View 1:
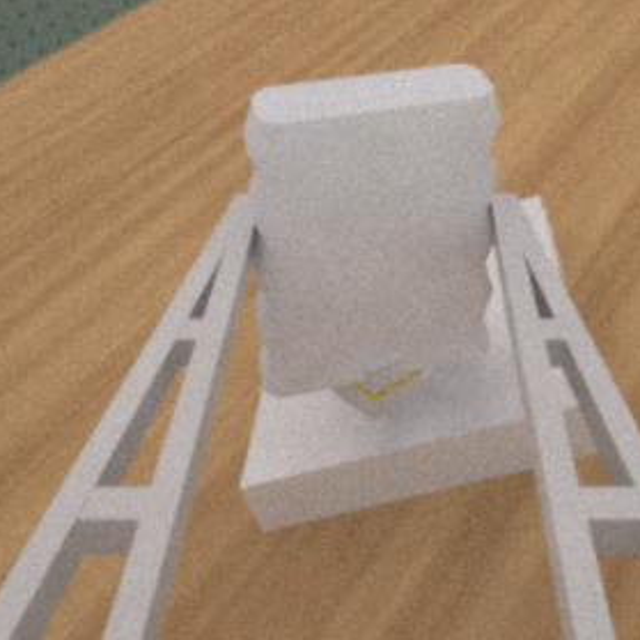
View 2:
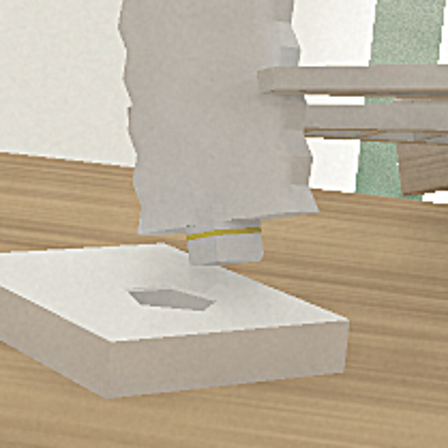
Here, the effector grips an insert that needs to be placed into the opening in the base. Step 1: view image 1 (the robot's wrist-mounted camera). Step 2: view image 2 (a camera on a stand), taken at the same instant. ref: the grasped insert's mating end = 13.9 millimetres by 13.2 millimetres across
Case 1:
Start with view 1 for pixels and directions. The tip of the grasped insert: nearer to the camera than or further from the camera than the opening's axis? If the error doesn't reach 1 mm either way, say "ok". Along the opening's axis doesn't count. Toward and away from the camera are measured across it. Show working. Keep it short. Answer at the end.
View 1: tip at (376, 382), opening at (372, 337)
View 2: tip at (230, 262), opening at (171, 297)
Let g be the gap along the axis, d the offset away from view 1's camera, and s the offset to the right in view 1
s ≈ -2.4 mm
In view 1 it looks -6.0 mm out along the axis: 0.78 g + 0.63 d + 0.01 s = -6.0
In view 2 it looks 7.4 mm out along the axis: 0.97 g - 0.21 d + 0.13 s = 7.4
Solving: g = 4.7 mm, d = -15.2 mm
So: nearer

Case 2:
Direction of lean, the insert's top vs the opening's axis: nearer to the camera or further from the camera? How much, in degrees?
8 deg nearer

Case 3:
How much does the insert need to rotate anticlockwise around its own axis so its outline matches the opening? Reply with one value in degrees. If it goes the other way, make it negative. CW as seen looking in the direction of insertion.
-17
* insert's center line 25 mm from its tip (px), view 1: (375, 249)
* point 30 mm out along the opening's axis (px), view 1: (310, 198)
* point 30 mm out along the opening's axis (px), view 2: (188, 128)
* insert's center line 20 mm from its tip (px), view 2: (218, 152)
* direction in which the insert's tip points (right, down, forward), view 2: [0.08, 0.98, -0.16]
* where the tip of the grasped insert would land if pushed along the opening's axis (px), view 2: (227, 287)
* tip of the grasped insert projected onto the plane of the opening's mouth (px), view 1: (386, 404)

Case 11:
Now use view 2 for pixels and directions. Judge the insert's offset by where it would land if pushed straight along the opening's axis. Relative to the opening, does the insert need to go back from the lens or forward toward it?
Forward toward the lens, 12.1 mm.

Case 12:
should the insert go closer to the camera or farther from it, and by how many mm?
closer to the camera, 12.1 mm

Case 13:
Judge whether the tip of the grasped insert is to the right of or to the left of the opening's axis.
right

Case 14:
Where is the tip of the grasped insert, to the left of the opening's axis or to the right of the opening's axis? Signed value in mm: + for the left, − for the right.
-9.6
